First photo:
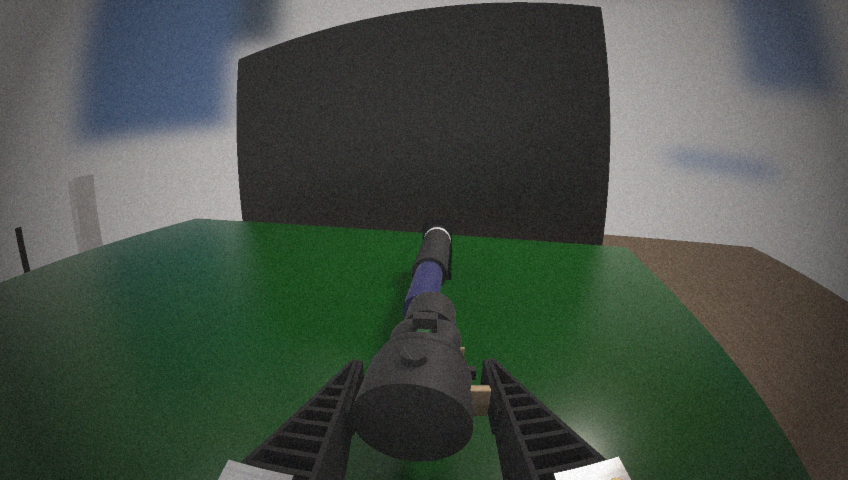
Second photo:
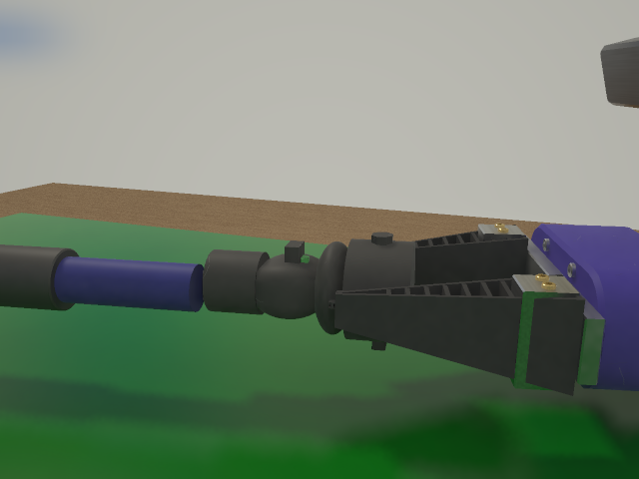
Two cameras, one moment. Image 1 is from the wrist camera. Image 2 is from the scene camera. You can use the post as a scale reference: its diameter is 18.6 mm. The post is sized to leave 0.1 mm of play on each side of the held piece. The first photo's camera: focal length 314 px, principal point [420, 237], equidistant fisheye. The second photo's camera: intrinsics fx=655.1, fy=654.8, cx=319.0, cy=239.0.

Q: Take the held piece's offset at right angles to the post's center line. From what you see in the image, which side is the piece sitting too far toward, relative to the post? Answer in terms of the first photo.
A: The right
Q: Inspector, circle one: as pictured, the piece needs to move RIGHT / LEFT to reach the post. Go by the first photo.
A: Left
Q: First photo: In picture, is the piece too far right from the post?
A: Yes
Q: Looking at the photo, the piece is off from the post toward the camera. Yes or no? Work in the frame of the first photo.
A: Yes
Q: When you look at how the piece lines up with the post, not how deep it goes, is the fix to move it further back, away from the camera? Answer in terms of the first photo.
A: Yes
